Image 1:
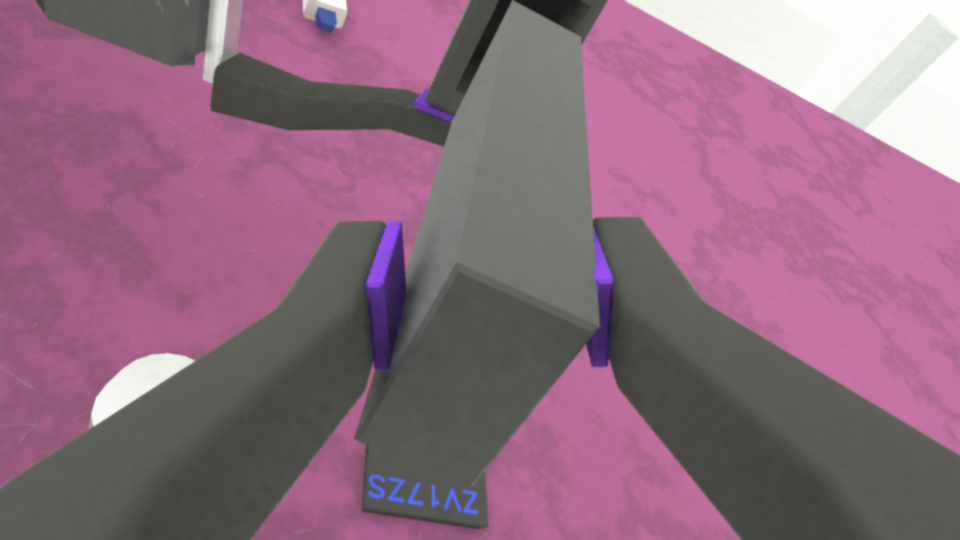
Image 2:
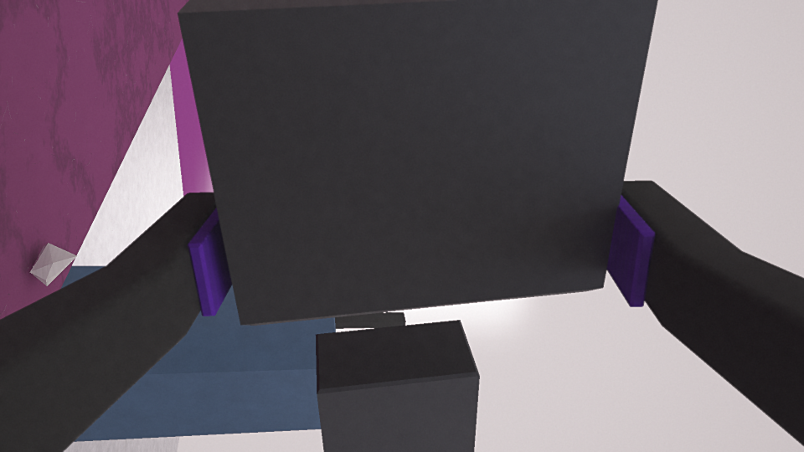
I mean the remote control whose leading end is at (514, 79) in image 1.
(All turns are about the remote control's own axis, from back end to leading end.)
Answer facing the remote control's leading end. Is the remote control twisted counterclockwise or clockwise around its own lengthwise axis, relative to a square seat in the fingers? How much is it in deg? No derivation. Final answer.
counterclockwise, 27°
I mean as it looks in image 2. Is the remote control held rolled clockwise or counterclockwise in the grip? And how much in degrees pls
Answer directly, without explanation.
counterclockwise, 27°
